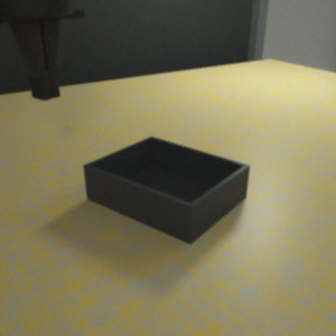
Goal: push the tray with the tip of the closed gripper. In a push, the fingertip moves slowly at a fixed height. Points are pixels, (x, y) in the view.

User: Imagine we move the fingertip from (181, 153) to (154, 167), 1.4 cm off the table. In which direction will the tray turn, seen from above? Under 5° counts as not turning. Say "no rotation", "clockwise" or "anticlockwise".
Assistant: anticlockwise
